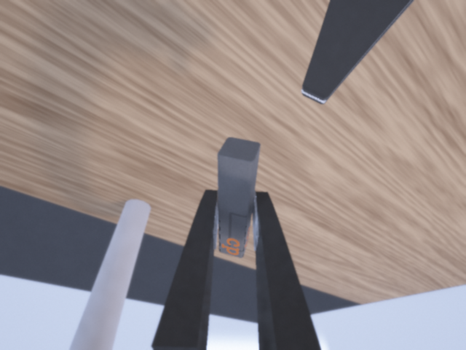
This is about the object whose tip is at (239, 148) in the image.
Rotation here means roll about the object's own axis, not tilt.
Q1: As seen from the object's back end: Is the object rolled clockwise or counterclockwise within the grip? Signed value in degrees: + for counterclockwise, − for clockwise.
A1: 16.2
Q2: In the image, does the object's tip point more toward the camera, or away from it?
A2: toward
